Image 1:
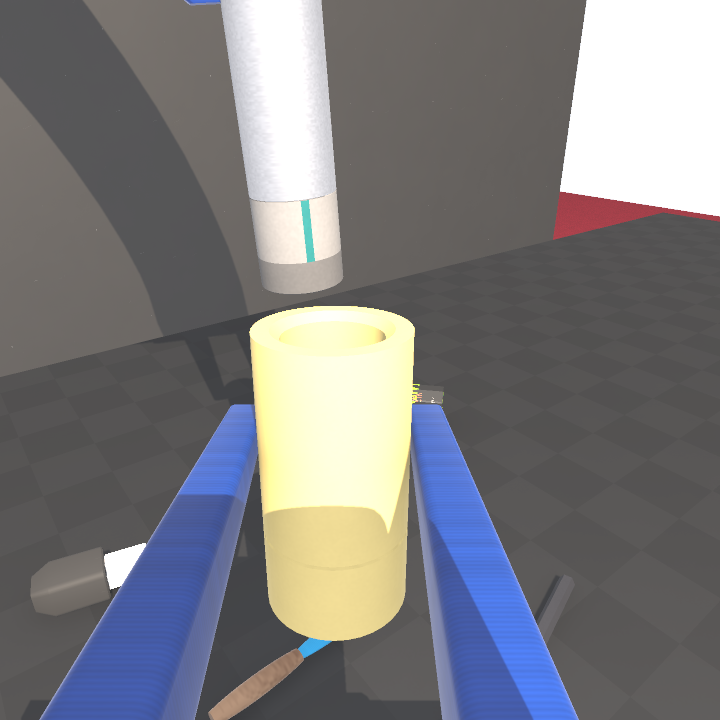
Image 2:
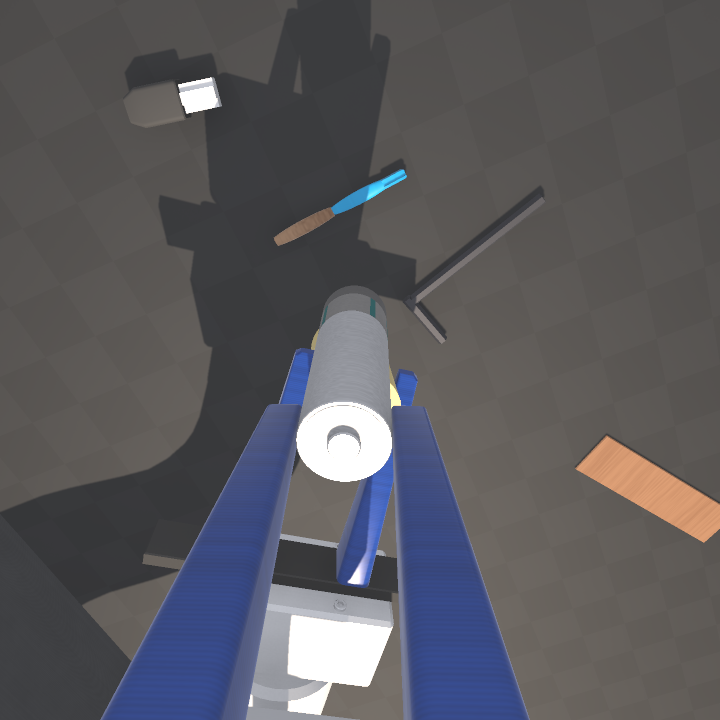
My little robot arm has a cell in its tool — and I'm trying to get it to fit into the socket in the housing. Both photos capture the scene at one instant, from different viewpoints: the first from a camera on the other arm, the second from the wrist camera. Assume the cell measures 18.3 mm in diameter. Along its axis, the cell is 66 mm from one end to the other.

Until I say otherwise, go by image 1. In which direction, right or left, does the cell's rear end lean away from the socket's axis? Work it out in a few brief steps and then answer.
Tip at [302, 281]
50 mm back along its center line: [274, 25]
If it were straight, that would be at [293, 28]
The difference has a component of 18.7 px left
At about 5.29 px/mm, that's 18.7 / 5.29 = 3.5 mm
Its rear end leans asin(3.5 / 50) = 4° that way, so its tip points right
So: left
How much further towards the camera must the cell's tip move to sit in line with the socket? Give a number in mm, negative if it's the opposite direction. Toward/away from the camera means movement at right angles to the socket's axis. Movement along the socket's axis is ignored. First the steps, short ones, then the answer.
Image 1: tip at [302, 281], socket at [332, 327]
Image 2: tip at [354, 315], socket at [355, 413]
Let g be the gap along the axis, d the offset away from image 1's camera, and s the offset to the right in image 1
s ≈ -5.6 mm
In image 1 it looks 10.6 mm out along the axis: 0.95 g + 0.3 d + 0.01 s = 10.6
In image 2 it looks -27.8 mm out along the axis: 0.44 g - 0.86 d + 0.25 s = -27.8
Solving: g = 1.3 mm, d = 31.4 mm
So: 31.4
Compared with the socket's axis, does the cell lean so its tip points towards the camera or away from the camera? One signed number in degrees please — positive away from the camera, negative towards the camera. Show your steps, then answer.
If it were straight, the cell would be seen about 77° from end-on
It's seen about 71° from end-on
Its rear end leans 77 - 71 = 6° towards the camera, so its tip points away from the camera
So: 6
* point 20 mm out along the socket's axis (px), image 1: [330, 211]
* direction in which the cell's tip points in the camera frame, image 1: [0.06, 0.89, 0.46]
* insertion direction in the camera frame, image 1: [0.00, 0.93, 0.36]
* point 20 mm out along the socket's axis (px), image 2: [359, 444]
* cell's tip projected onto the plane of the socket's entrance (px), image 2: [354, 314]
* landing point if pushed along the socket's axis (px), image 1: [303, 286]
